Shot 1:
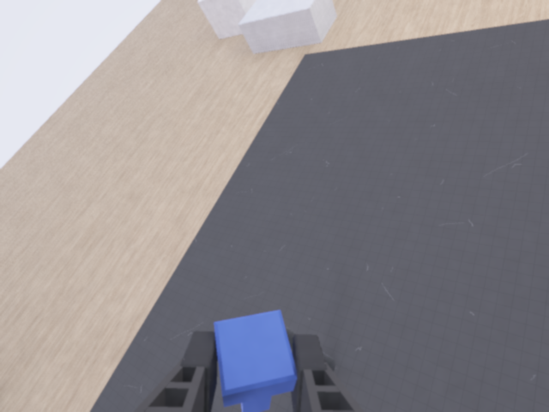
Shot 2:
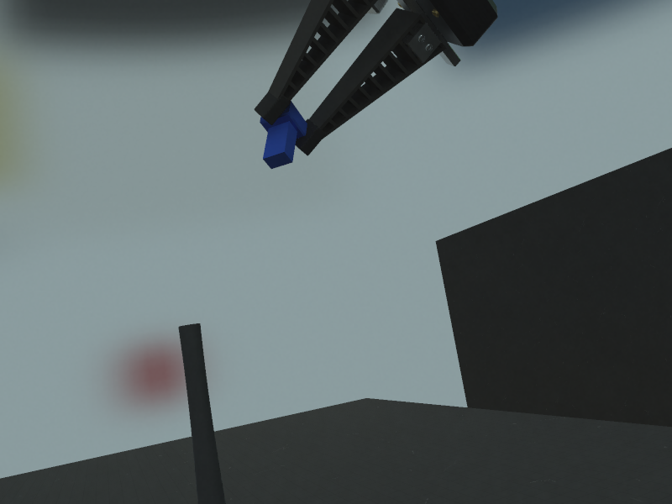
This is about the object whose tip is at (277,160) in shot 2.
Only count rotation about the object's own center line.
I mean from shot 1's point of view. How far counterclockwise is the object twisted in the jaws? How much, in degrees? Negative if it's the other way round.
13
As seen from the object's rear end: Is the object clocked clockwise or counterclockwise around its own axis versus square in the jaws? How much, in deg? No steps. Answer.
counterclockwise, 13 degrees
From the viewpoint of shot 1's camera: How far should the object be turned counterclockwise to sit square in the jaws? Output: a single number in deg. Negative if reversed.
-13
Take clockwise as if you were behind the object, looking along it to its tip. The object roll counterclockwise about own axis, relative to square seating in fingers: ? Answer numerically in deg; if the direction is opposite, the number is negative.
13
